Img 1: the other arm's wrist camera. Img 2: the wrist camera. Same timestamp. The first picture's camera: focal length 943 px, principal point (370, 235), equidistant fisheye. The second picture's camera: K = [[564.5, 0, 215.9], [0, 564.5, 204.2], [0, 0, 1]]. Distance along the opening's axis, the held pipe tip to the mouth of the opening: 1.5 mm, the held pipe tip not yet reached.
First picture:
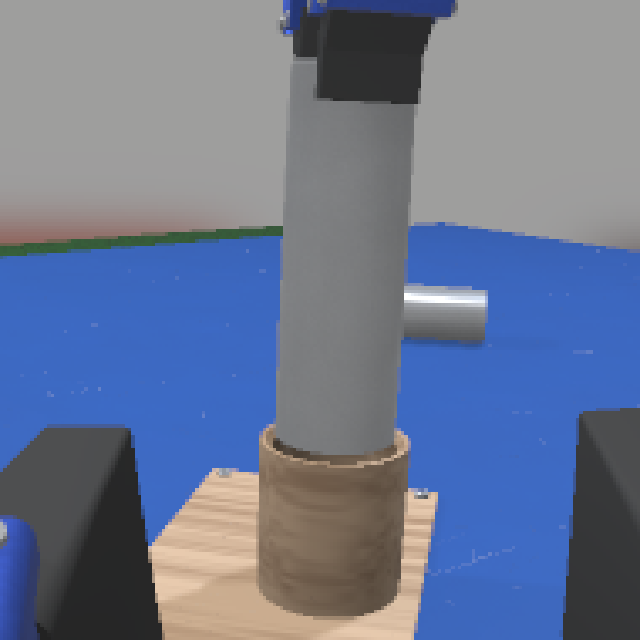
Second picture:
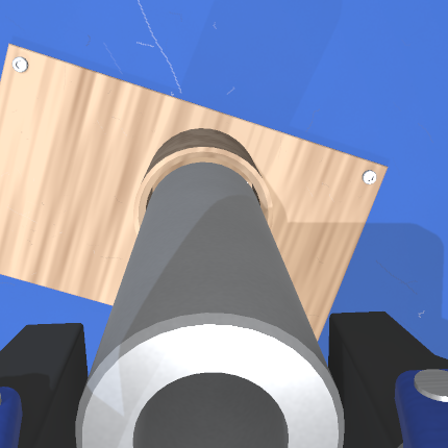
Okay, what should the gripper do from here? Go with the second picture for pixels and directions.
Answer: It's lined up and straight, so guide it straight in.
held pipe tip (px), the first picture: (335, 434)
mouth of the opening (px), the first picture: (335, 439)
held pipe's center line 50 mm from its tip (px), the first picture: (344, 248)
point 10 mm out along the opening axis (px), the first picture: (336, 403)
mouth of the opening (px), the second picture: (203, 216)
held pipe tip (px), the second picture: (203, 217)
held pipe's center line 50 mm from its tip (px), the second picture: (205, 286)
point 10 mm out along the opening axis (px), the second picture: (203, 226)
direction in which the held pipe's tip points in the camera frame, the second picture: [-0.03, -0.25, 0.97]
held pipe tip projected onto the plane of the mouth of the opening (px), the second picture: (203, 216)
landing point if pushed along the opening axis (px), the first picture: (335, 439)

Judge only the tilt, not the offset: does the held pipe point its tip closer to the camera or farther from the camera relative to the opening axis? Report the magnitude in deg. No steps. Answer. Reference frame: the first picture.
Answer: 0 degrees

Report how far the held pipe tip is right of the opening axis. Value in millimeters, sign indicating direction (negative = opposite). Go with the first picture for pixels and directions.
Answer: -0.1
